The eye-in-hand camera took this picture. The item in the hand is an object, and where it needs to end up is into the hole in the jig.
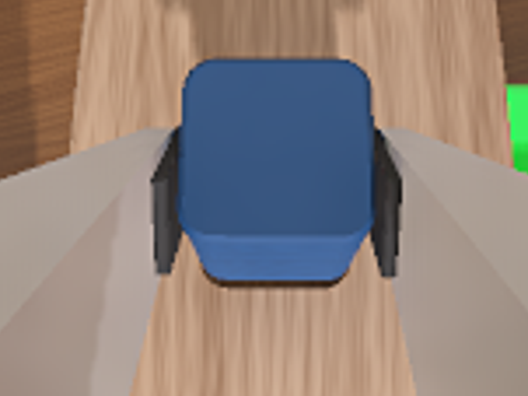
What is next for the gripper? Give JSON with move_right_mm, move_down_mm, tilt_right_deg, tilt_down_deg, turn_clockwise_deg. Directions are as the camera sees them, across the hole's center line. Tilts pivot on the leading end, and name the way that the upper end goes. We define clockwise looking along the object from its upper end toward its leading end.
{"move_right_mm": -0.1, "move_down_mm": 0.2, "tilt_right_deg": 0, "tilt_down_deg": 0, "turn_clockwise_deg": 0}
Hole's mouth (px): (275, 214)
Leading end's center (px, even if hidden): (276, 206)
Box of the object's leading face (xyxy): [203, 138, 347, 276]
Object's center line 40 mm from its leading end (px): (277, 147)
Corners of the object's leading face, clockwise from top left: (208, 138), (345, 139), (347, 276), (203, 275)
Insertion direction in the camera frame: [0.07, 0.33, 0.94]
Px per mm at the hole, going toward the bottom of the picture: 4.4
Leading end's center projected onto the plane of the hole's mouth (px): (276, 213)
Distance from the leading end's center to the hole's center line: 0.2 mm
